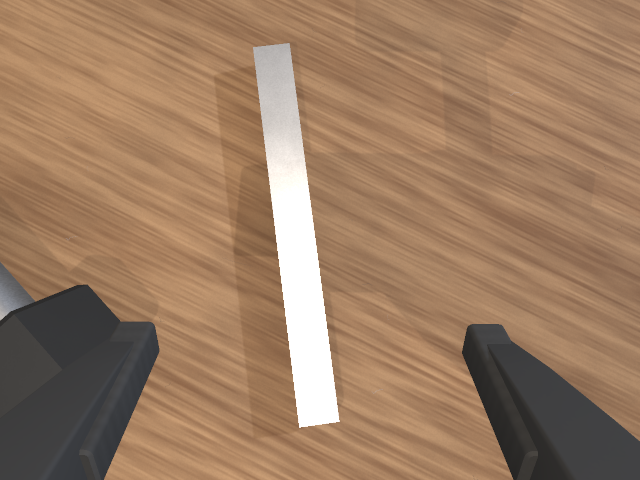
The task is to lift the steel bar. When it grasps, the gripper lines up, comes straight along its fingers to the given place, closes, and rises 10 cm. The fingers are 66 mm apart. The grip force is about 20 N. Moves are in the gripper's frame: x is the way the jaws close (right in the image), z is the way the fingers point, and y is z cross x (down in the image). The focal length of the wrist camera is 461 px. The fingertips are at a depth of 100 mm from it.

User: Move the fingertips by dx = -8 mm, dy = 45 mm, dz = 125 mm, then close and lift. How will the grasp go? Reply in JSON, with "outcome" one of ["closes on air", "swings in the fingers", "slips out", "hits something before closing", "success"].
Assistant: {"outcome": "success"}
